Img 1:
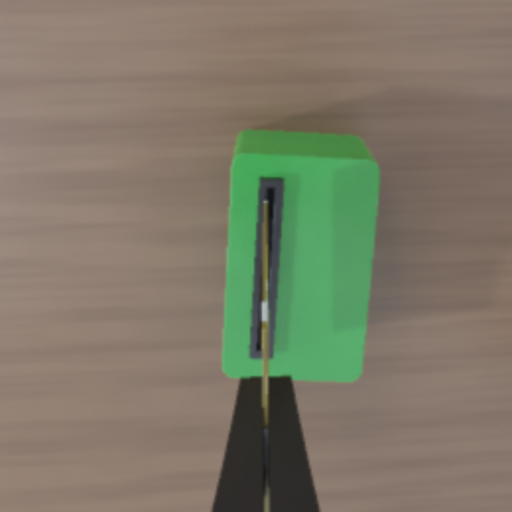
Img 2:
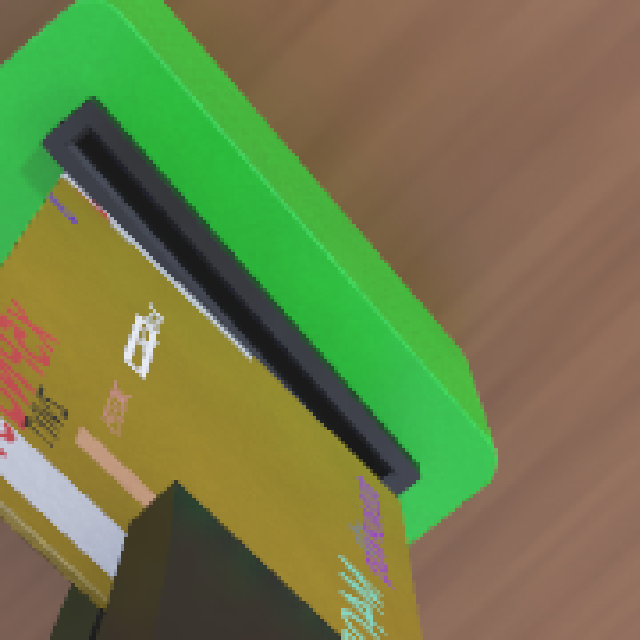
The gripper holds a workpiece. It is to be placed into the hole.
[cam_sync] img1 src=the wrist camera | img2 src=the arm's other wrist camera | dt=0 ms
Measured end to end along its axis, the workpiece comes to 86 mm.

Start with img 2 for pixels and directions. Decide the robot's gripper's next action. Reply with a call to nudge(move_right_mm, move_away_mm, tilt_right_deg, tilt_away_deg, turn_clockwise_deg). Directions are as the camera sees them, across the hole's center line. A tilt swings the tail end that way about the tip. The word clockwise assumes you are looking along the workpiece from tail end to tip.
nudge(-0.2, -0.2, 0, 0, 4)
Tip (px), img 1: [266, 285]
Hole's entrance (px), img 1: [266, 272]
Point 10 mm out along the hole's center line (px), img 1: [266, 284]
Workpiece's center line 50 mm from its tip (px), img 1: [266, 366]
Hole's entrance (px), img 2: [236, 314]
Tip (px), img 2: [234, 342]
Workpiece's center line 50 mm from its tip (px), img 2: [216, 499]
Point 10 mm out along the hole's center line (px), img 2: [233, 337]
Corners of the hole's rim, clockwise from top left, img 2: [74, 146], [88, 133], [389, 474], [375, 485]
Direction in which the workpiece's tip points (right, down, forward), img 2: [-0.02, -0.27, 0.96]
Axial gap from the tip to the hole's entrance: 11.7 mm
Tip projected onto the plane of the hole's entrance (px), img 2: [237, 316]
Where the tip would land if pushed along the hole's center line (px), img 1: [266, 271]
